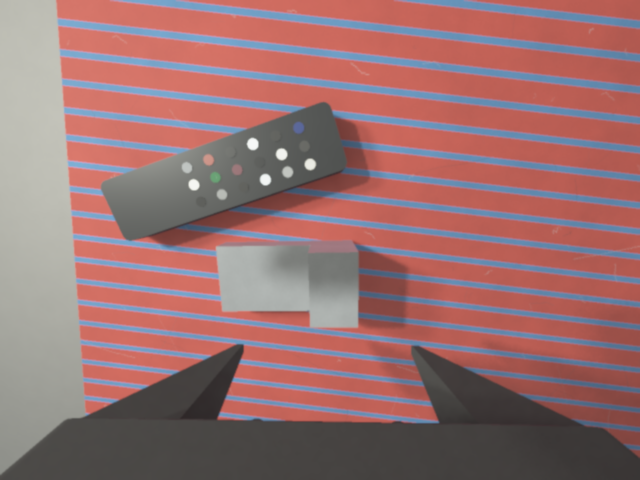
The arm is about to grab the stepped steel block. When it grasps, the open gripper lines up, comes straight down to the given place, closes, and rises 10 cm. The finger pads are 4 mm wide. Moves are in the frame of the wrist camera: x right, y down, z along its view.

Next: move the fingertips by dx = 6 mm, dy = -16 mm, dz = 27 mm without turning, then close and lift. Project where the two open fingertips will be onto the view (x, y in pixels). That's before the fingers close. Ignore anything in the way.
[267, 302] and [404, 302]

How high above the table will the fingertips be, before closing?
45 mm

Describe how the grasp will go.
The fingers miss it, and close on air.

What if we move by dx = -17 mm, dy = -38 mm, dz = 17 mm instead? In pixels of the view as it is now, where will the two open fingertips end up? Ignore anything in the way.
[223, 269] and [369, 269]

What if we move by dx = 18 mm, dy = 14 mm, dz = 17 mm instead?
[284, 357] and [431, 359]

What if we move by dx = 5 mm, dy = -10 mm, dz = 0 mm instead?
[253, 327] and [420, 328]

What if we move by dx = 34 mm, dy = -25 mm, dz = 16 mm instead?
[312, 291] and [461, 291]

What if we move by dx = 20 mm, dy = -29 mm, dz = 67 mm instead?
[296, 272] and [404, 272]

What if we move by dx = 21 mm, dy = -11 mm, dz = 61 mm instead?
[296, 296] and [407, 297]

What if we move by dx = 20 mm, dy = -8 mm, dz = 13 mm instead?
[286, 323] and [438, 324]
